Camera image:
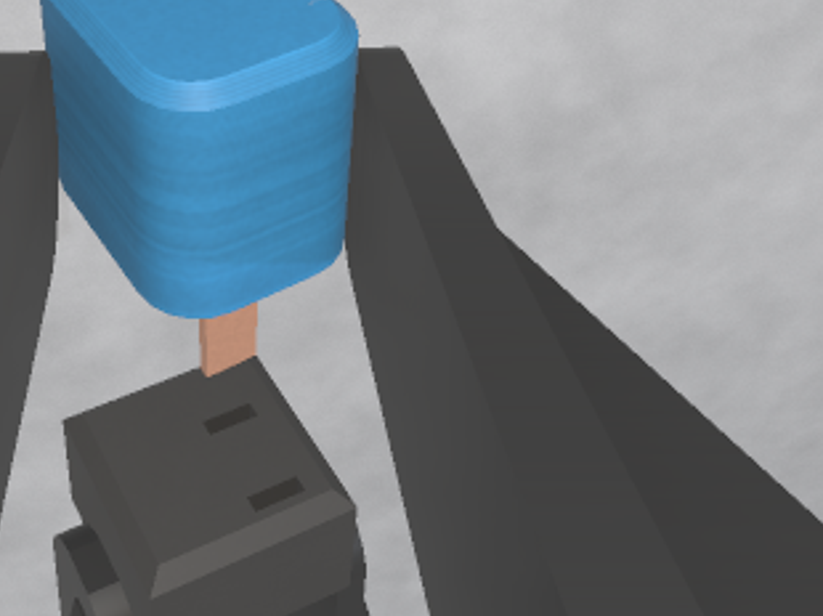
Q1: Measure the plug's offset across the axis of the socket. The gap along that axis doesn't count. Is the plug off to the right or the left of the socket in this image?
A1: The left
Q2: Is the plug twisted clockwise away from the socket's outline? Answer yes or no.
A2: No
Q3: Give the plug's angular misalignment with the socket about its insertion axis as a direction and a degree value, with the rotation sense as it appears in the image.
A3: anticlockwise 4 deg
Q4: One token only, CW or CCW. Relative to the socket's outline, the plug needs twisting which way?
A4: CW
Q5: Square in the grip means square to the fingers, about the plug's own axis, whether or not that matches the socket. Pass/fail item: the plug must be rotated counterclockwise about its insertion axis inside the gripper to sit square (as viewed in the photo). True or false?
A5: False
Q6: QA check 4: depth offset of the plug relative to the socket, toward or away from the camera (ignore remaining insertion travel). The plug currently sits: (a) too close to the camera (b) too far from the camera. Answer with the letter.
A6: a
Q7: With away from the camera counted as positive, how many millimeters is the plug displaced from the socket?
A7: -4 mm
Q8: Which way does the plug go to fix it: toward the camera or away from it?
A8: Away from the camera, 4 mm.
